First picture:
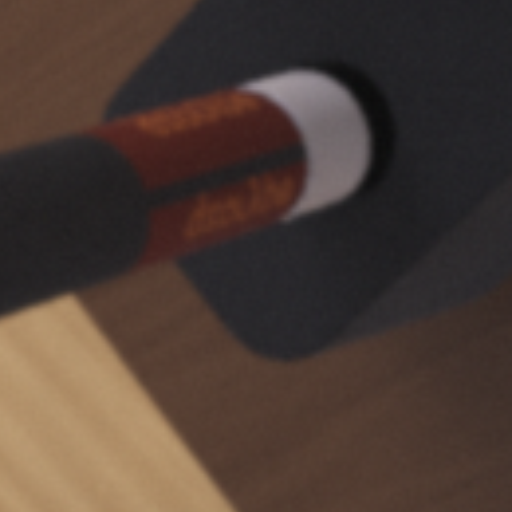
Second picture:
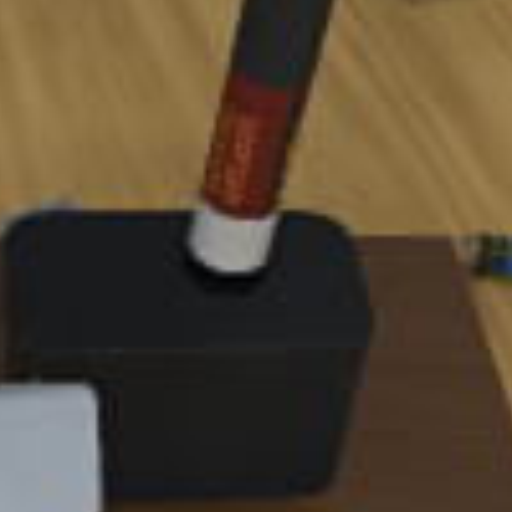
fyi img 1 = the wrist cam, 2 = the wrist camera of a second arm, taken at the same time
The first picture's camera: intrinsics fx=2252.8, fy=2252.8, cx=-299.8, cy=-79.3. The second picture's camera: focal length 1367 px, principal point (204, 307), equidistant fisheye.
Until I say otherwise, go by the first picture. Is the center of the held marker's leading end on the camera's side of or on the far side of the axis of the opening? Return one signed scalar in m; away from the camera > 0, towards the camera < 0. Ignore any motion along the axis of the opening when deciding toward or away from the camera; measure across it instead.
-0.0002
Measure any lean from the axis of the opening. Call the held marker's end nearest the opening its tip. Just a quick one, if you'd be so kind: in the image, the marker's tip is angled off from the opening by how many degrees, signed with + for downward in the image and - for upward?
-3°
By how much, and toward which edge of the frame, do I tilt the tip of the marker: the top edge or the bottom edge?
3° toward the bottom edge
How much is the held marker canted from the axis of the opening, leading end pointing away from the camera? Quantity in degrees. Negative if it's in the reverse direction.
-4
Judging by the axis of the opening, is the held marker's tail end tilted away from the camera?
yes
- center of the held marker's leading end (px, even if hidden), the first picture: (314, 136)
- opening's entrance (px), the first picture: (327, 131)
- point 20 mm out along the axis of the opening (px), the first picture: (210, 154)
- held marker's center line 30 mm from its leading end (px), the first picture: (112, 199)
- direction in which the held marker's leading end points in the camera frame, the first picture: [0.72, -0.10, 0.68]
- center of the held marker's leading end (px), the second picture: (227, 250)
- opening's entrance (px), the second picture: (226, 266)
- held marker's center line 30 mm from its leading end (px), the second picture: (267, 85)
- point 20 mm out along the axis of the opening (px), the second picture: (240, 162)
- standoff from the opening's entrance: 0.0029 m
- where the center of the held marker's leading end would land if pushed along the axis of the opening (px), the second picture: (225, 264)
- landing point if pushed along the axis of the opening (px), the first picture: (330, 132)
